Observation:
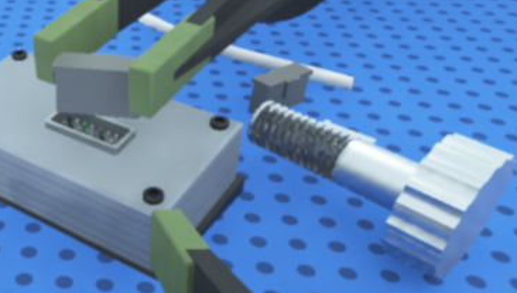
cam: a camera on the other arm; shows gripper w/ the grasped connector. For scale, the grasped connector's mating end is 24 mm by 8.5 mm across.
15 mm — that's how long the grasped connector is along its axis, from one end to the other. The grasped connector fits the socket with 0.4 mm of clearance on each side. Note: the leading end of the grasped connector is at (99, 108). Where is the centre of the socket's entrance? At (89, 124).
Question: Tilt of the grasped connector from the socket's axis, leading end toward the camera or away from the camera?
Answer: Toward
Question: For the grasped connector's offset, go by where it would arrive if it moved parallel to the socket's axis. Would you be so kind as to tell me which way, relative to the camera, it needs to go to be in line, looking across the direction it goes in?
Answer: Away from the camera
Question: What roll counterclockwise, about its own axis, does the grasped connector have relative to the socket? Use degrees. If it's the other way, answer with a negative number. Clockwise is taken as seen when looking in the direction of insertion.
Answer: 25
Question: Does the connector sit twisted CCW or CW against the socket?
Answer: It sits twisted 25° CCW.
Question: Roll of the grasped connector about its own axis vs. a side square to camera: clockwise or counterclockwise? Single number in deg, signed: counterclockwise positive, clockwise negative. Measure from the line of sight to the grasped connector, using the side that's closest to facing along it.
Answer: -8
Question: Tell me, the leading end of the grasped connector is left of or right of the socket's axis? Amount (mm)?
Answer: 3 mm right
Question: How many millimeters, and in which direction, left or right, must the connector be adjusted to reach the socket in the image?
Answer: 3 mm, left
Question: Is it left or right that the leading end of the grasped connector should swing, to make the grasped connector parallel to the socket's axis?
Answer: Right
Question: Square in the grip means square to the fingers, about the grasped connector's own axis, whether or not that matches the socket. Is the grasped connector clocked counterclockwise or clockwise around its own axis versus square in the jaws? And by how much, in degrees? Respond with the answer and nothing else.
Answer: 25 degrees counterclockwise
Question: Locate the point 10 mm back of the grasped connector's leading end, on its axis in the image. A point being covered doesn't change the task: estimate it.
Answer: (100, 77)
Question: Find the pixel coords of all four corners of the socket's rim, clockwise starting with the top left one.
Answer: (49, 119), (66, 105), (131, 129), (114, 145)
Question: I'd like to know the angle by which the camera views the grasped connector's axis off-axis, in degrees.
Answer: 59
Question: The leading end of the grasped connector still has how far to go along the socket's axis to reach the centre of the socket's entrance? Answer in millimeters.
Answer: 13 mm
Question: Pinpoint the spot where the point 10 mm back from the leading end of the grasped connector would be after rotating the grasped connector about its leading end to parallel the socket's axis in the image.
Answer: (98, 79)
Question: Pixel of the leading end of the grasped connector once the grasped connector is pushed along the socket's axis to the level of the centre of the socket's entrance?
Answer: (100, 142)
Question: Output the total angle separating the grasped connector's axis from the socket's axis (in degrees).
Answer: 6
